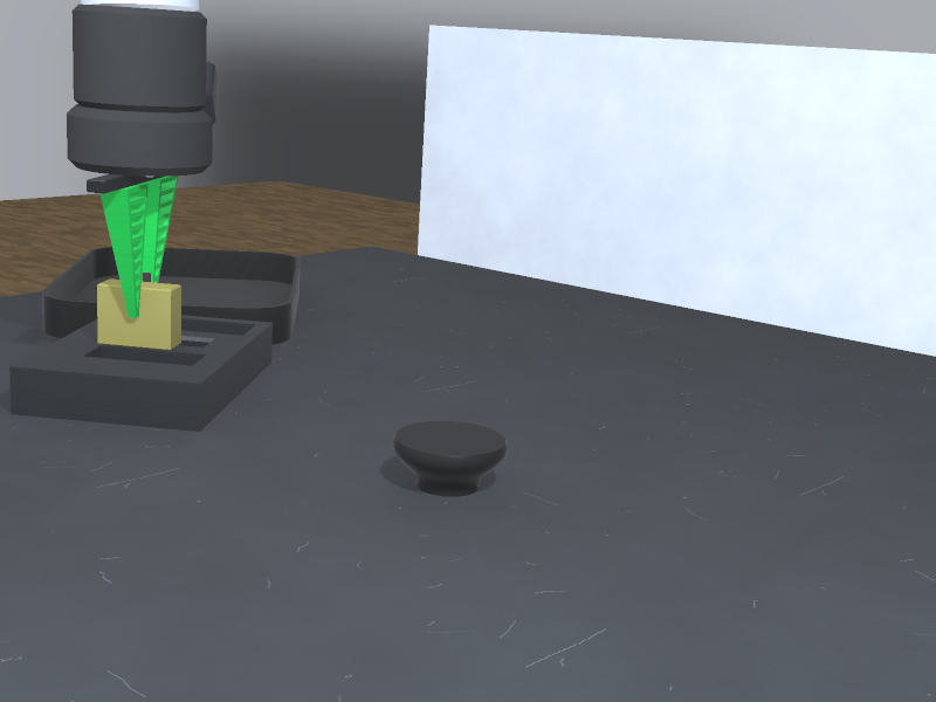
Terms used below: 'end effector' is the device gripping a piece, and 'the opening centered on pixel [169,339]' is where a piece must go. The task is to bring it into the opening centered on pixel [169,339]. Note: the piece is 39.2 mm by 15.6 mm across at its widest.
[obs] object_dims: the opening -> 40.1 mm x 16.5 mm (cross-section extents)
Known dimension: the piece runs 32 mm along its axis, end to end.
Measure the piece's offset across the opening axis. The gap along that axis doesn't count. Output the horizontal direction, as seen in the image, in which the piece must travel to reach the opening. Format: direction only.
right
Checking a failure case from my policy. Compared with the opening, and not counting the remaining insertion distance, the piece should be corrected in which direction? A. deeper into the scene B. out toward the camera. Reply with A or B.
A
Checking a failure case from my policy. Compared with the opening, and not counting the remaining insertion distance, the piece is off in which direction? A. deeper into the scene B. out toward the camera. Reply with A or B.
B
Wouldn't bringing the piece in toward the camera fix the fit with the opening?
No
